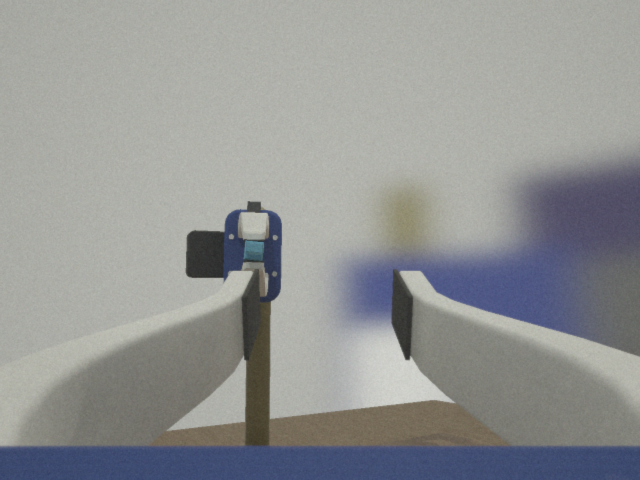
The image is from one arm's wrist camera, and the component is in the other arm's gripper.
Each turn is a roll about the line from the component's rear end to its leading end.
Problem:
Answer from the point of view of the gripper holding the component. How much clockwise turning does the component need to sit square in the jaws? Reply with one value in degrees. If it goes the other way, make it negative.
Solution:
+4
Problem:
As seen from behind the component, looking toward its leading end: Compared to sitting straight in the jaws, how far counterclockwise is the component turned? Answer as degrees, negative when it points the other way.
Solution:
+4
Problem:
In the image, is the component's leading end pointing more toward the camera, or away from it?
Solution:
toward
